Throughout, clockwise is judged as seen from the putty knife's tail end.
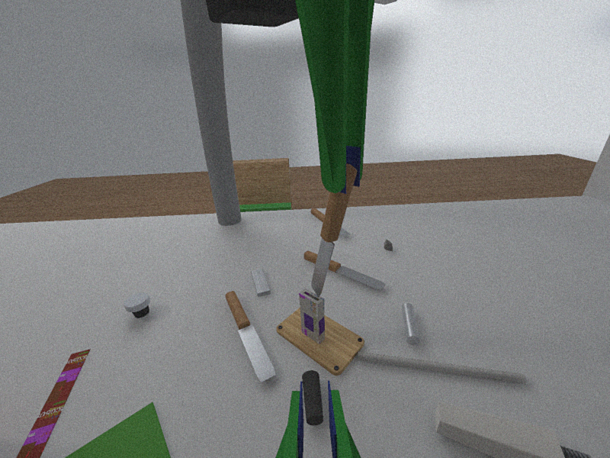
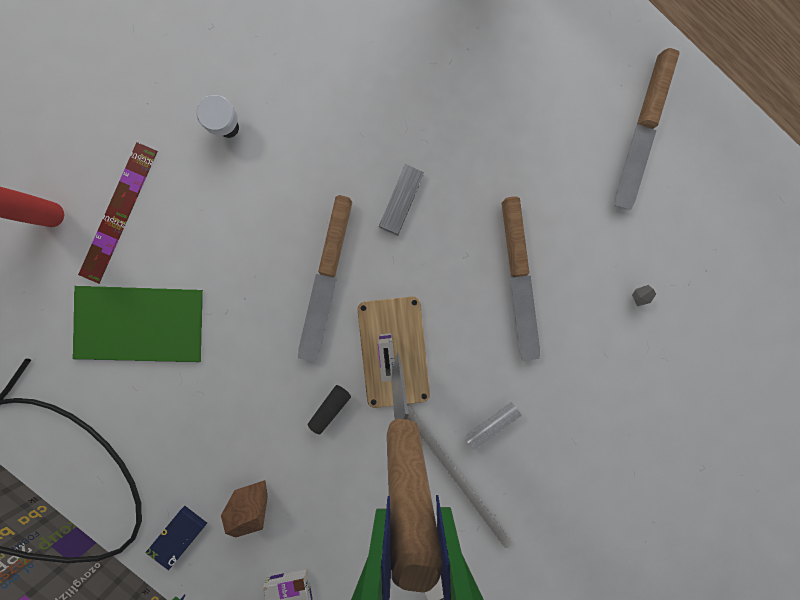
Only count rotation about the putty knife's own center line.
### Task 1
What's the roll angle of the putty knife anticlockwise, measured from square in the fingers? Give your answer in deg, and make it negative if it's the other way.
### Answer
-16
